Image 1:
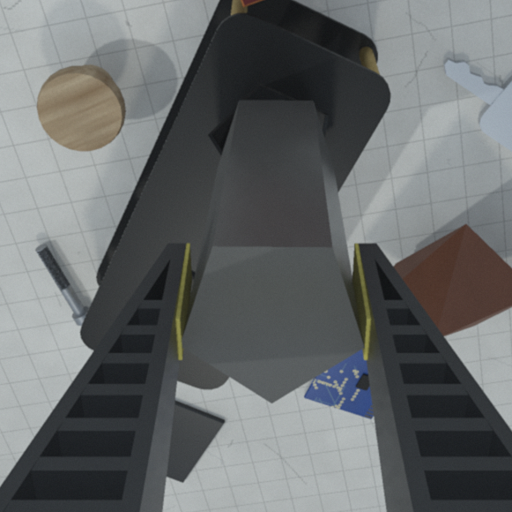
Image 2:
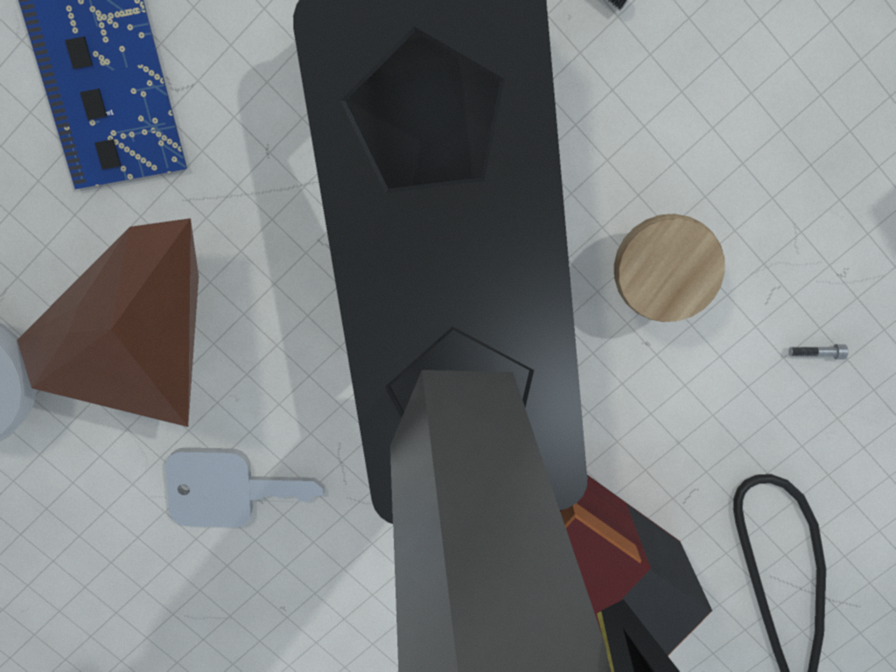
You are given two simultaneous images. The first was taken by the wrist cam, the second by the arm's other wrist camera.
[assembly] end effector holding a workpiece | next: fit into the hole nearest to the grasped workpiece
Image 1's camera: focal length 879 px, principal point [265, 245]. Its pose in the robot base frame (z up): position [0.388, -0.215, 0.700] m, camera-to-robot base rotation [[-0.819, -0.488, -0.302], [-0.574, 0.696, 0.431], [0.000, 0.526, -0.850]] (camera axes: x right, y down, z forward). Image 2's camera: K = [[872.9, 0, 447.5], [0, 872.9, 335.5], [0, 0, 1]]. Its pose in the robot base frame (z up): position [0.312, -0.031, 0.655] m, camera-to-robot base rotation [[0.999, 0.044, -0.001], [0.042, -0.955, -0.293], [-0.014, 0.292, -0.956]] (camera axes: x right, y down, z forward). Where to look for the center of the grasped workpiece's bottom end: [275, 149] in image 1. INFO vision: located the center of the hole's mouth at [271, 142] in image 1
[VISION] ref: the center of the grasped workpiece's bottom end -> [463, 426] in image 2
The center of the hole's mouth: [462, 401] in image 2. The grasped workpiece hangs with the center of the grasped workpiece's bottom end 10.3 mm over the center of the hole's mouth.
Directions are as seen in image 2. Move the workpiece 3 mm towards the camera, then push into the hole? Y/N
No. Swing the workpiece's tail end 5 degrees left and 7 degrees towards the camera, pivoting on its tip. Turn it 26 degrees clockwise, as seen from its tail end. Then make that move, and slide it straight in.
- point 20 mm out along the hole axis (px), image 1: [272, 170]
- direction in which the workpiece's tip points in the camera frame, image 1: [0.02, -0.40, 0.92]
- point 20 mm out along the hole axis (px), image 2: [462, 431]
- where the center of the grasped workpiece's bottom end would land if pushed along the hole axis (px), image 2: [463, 411]
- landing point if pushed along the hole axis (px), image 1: [275, 135]
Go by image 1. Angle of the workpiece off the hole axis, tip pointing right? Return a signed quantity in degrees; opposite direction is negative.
1
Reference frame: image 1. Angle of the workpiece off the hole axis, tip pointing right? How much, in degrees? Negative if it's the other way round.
1
